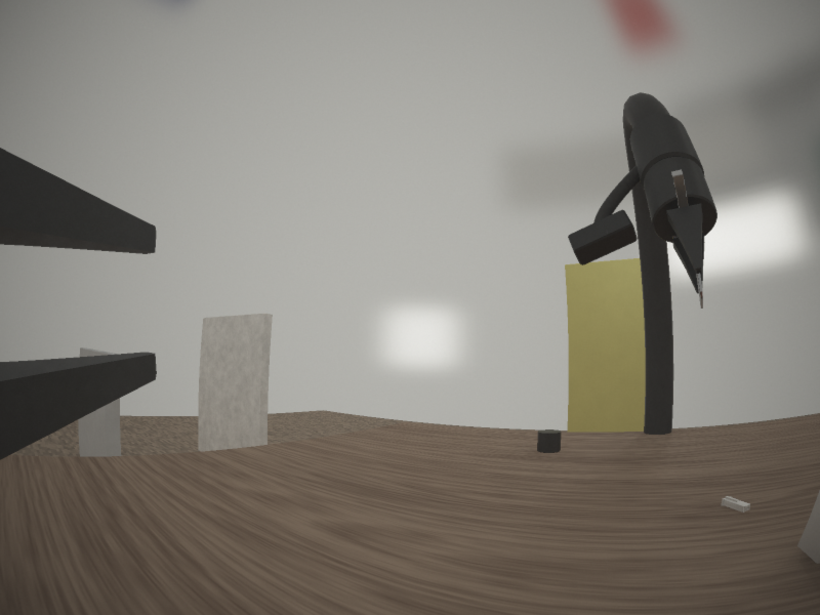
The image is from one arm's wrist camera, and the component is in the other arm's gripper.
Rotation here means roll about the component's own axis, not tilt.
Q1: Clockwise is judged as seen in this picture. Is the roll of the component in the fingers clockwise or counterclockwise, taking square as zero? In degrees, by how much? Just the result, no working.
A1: 0°

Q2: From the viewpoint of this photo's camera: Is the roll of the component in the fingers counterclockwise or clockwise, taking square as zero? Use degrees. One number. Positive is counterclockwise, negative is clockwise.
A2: 0
